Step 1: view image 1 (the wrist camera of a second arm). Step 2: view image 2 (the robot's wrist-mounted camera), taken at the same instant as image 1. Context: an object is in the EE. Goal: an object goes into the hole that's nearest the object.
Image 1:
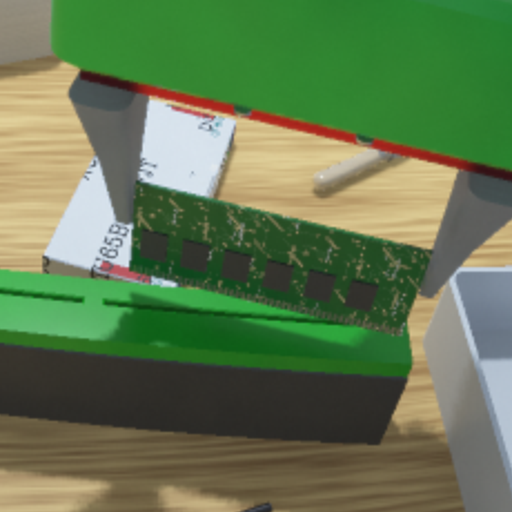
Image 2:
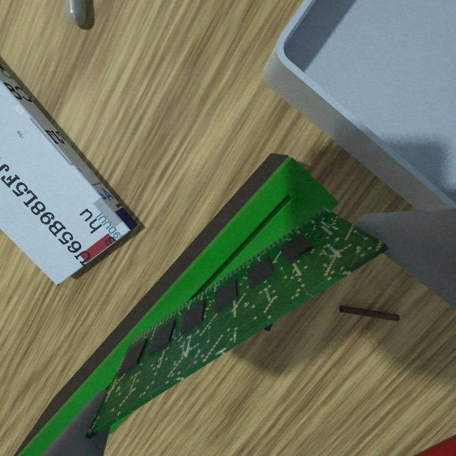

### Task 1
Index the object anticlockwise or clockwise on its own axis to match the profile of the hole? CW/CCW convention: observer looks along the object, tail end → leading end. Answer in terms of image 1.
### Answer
anticlockwise

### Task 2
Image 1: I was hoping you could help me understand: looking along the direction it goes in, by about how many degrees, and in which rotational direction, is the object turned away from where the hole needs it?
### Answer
12° clockwise
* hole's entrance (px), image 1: (242, 314)
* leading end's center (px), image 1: (264, 303)
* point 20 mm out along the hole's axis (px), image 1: (250, 276)
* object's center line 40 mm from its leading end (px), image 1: (282, 220)
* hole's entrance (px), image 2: (211, 280)
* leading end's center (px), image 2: (223, 279)
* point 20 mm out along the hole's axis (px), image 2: (209, 304)
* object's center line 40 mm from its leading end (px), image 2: (221, 347)
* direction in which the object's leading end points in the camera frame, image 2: [-0.01, -0.27, 0.96]
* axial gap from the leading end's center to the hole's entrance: 8.2 mm
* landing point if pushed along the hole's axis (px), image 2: (223, 271)
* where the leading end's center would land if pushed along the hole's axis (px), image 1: (261, 318)

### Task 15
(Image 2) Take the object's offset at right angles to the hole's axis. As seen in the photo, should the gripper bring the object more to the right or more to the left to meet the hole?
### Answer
It should bring it more to the left.

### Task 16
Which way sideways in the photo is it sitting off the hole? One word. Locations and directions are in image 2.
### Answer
right

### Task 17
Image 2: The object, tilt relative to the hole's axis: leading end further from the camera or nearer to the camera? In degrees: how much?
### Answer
0 degrees
